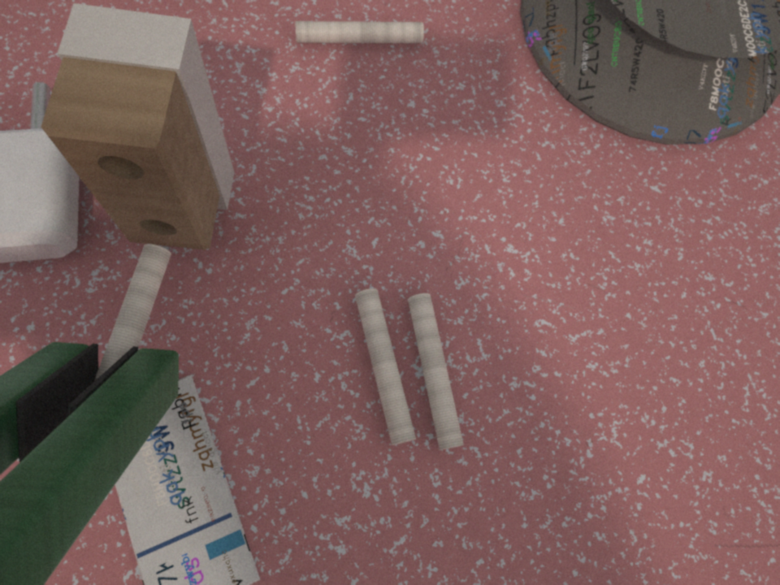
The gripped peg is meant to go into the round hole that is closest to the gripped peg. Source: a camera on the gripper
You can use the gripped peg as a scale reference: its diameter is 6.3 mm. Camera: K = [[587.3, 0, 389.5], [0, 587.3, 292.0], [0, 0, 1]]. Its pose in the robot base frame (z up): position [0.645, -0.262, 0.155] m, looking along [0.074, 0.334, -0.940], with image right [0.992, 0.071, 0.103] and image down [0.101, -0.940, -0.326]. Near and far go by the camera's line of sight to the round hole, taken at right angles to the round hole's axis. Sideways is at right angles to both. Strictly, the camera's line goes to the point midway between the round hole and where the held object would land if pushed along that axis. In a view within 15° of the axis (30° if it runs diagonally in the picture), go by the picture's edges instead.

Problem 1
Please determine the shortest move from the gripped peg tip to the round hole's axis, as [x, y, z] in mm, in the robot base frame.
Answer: [-1.0, 0.0, -0.1]
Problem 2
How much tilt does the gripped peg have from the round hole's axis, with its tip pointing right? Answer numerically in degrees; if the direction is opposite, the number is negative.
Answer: 6
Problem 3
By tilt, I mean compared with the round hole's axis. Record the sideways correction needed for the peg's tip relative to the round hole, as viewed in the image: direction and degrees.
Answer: Left, 6°
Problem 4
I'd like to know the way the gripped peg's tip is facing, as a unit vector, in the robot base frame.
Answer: [0.12, 0.99, 0.00]
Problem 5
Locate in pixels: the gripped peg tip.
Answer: (157, 249)
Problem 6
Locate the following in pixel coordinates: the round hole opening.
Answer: (158, 227)
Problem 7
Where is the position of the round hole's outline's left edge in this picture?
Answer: (139, 223)
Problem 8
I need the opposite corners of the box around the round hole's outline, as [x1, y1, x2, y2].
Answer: [139, 219, 176, 235]
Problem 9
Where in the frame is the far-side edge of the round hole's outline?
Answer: (157, 234)
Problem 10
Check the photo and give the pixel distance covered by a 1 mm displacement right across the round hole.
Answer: 4.5
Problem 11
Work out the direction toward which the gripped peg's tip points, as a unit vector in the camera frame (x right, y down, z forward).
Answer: [0.19, -0.92, 0.34]
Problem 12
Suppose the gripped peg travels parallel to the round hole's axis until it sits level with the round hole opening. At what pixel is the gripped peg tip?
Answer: (162, 228)
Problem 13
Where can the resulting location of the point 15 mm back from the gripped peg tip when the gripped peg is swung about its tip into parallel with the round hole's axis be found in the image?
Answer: (144, 309)
